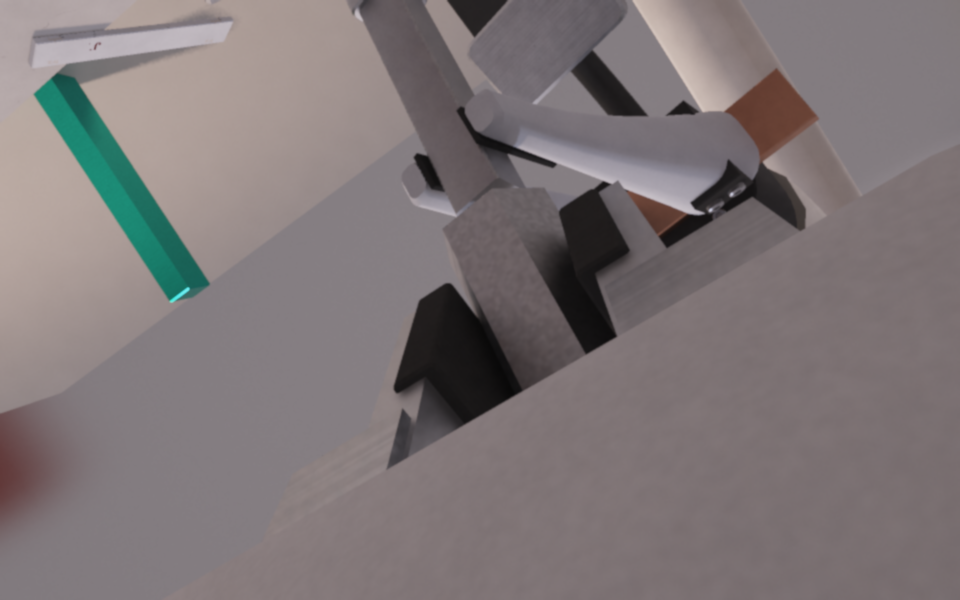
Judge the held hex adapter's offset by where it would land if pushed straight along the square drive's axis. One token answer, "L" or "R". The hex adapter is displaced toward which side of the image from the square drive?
L
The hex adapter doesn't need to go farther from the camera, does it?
Yes, it does.
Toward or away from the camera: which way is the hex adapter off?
Toward the camera
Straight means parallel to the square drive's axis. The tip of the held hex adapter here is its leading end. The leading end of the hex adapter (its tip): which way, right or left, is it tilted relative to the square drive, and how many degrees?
Left, 1.6°
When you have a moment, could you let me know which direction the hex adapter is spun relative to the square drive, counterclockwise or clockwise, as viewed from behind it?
Clockwise
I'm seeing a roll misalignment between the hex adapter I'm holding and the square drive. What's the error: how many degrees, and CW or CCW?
35.5° CW
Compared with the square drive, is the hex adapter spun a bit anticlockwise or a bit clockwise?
clockwise
